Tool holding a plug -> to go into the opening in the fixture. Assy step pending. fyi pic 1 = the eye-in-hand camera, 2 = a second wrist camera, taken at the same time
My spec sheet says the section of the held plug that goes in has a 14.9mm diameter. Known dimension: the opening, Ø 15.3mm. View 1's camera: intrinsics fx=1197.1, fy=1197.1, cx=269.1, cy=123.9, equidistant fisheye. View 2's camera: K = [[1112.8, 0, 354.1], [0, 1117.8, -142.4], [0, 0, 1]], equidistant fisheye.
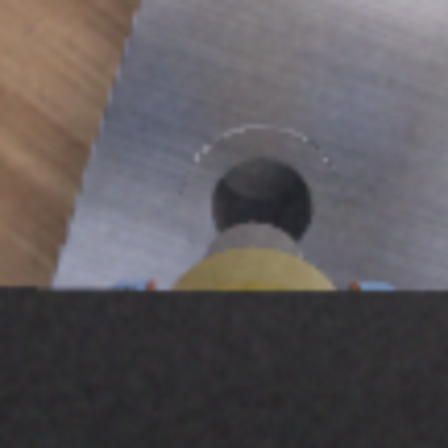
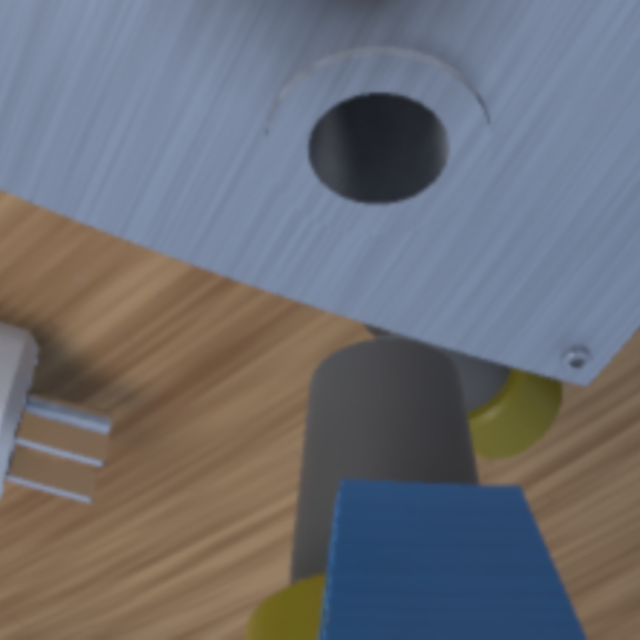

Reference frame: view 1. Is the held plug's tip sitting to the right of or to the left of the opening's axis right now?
left
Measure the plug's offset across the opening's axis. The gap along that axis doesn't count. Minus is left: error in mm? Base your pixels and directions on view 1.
-1.2 mm
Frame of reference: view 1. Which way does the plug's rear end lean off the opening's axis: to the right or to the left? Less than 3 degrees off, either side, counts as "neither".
neither
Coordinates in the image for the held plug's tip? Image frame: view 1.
(253, 273)
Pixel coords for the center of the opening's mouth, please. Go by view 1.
(261, 208)
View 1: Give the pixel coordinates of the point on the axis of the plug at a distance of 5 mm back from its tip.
(253, 286)
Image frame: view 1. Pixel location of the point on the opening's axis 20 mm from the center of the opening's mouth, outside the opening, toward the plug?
(262, 244)
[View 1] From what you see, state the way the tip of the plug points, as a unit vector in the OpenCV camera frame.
[-0.01, -0.18, 0.98]
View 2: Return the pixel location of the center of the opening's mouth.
(378, 150)
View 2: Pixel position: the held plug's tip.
(385, 388)
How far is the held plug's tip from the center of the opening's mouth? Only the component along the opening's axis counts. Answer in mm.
32.5 mm
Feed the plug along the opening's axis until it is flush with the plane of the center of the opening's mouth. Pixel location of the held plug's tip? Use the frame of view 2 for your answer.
(378, 159)
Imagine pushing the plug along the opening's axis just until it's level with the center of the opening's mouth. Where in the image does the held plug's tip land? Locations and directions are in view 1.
(253, 208)
